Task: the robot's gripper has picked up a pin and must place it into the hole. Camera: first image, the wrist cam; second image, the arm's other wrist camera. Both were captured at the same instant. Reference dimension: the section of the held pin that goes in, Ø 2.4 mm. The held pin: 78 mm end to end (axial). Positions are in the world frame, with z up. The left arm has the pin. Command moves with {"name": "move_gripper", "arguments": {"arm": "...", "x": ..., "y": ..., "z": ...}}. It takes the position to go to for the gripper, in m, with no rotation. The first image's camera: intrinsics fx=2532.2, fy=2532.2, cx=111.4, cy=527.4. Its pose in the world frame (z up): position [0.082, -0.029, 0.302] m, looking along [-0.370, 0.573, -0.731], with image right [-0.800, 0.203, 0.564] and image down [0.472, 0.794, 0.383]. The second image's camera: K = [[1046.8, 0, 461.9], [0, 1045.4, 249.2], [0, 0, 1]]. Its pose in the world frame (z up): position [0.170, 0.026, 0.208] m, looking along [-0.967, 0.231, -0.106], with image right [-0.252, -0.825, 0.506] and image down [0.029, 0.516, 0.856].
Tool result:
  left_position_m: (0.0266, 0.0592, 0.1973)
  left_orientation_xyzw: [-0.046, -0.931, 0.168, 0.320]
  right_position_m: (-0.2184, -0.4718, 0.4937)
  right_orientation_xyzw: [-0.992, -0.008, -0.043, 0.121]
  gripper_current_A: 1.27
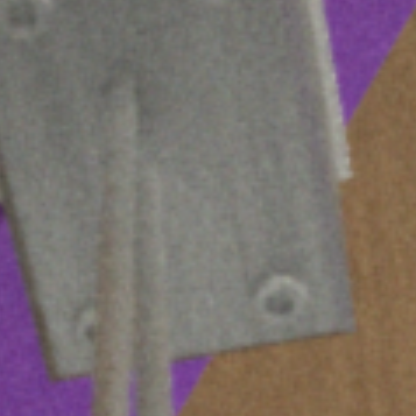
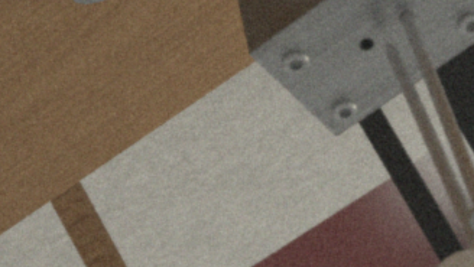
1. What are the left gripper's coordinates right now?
(0.0266, 0.0592, 0.1973)
